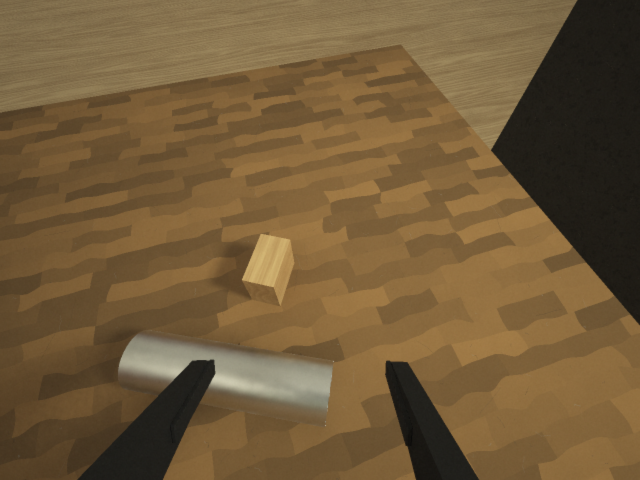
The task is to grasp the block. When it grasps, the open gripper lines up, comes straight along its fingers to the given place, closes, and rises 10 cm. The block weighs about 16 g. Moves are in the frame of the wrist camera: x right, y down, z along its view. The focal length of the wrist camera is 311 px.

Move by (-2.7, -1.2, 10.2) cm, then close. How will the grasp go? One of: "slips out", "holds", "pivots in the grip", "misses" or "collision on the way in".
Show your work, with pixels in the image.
Open fingertips: (225, 290) and (316, 290)
Their height above the table: 0.8 cm
Way in: clear.
The fingers overlap it by 1.4 cm from their tips.
Width at the pads: 2.2 cm
Once gripped, the pads press on it about 5° from head-on.
Weight: about 16 g
Center of mass: (270, 270)
The pads can hold that.
Answer: holds

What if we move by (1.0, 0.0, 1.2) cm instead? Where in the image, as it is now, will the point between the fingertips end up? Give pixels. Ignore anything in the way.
(324, 355)

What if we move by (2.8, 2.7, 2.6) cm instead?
(363, 402)
